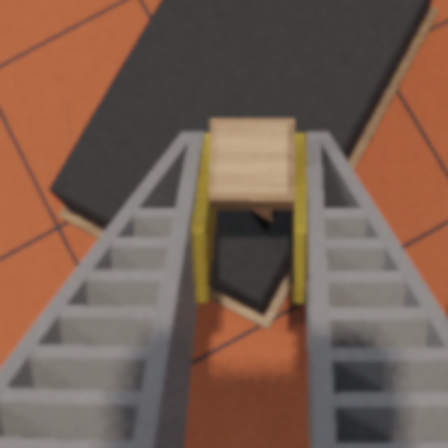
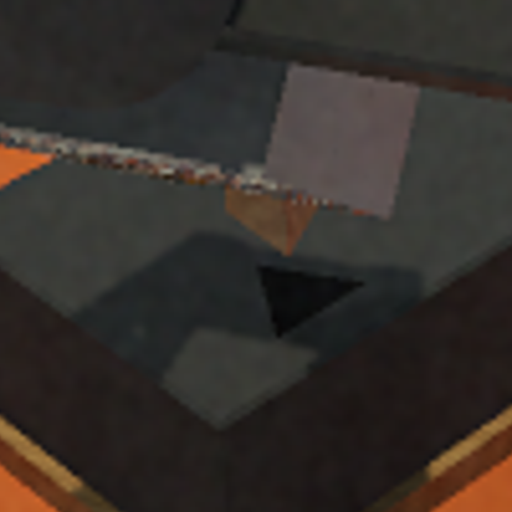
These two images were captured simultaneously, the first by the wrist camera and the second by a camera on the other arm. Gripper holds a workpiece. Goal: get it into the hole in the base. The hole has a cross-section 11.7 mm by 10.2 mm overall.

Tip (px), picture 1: [256, 195]
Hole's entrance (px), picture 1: [264, 197]
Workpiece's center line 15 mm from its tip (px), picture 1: [254, 176]
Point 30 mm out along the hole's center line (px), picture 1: [260, 159]
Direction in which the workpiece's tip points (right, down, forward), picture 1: [-0.02, 0.22, 0.98]
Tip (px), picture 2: [279, 221]
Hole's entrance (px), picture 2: [300, 294]
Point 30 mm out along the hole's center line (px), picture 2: [286, 47]
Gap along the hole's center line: 10.3 mm
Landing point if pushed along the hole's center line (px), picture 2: [284, 303]
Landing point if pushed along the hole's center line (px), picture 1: [258, 206]

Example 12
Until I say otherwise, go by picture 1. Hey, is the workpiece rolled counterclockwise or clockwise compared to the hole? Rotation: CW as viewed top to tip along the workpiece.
Counterclockwise

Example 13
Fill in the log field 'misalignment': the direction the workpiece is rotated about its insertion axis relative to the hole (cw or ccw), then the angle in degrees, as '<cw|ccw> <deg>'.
ccw 28

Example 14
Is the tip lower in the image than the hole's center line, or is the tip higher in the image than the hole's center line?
Lower

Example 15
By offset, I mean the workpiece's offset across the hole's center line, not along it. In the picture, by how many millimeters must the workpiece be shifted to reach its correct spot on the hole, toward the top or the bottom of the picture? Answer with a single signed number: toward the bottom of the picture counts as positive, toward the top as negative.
-1.7 mm

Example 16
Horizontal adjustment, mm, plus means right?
1.0 mm

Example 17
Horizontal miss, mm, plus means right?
-1.0 mm
